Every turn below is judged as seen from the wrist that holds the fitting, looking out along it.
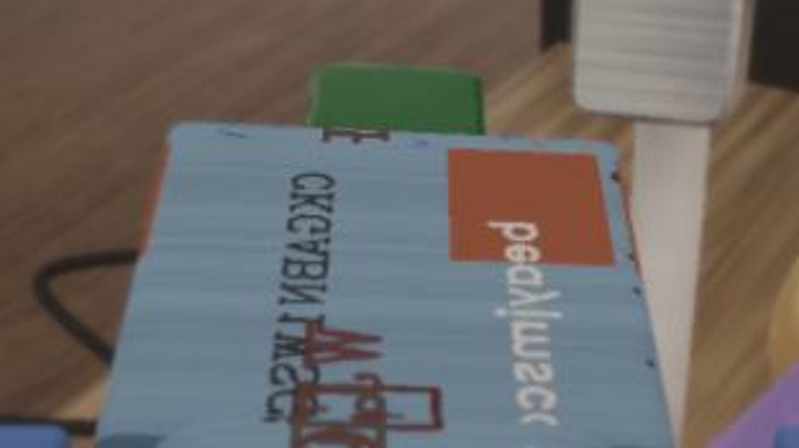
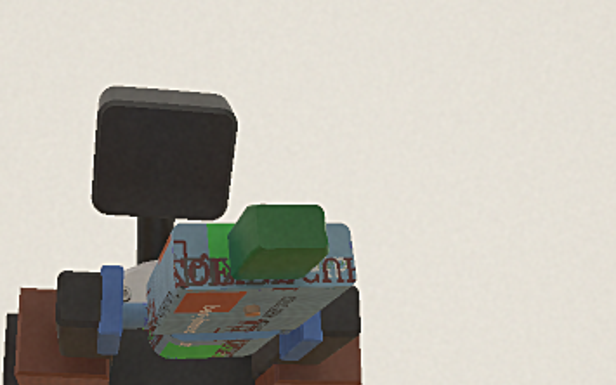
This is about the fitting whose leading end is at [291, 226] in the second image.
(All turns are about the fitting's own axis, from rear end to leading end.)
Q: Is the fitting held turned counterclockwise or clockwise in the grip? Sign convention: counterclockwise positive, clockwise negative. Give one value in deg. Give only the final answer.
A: -4.9
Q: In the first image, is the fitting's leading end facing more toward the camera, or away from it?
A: Away
